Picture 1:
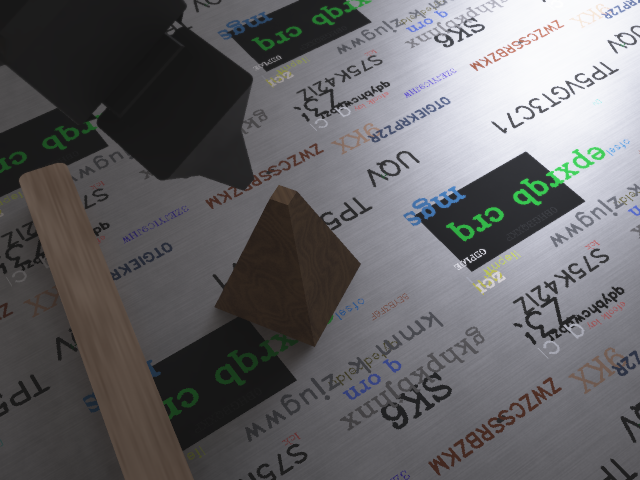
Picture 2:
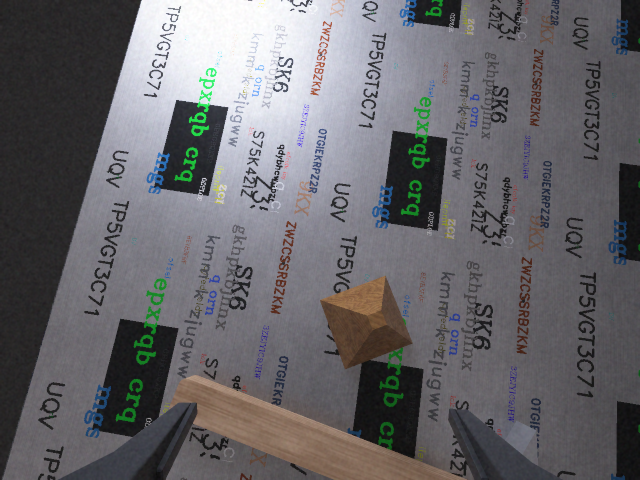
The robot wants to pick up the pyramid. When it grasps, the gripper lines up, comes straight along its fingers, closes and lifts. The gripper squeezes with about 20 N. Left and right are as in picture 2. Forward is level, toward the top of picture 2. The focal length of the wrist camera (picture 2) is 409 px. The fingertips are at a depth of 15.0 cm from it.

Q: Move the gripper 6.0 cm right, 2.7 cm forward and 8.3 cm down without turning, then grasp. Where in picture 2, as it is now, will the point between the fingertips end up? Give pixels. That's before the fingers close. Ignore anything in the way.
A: (427, 332)

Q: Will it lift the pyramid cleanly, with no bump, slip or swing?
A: No.

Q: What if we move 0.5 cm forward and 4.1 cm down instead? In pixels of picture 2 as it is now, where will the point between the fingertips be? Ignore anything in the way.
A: (322, 381)

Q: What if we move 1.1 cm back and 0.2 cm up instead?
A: (322, 446)
